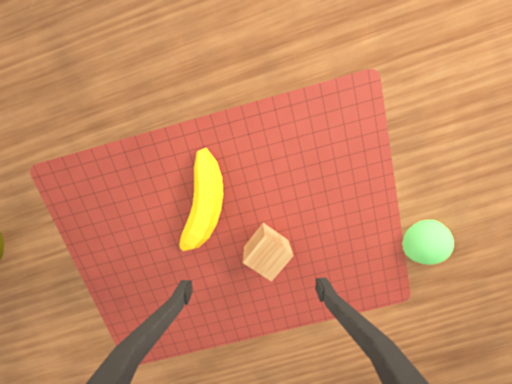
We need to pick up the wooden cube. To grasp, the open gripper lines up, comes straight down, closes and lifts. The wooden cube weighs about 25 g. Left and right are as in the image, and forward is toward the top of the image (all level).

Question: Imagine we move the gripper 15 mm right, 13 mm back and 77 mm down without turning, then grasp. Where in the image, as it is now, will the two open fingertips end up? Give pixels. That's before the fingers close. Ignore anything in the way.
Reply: (225, 251) and (311, 249)

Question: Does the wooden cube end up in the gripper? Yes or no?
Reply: Yes

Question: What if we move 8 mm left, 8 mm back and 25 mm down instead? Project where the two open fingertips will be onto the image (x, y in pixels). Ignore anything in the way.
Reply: (189, 276) and (297, 274)

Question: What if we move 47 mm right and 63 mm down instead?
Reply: (256, 245) and (348, 243)

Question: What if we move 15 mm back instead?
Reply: (193, 304) and (314, 301)

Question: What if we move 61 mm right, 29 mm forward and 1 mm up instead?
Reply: (279, 248) and (406, 246)
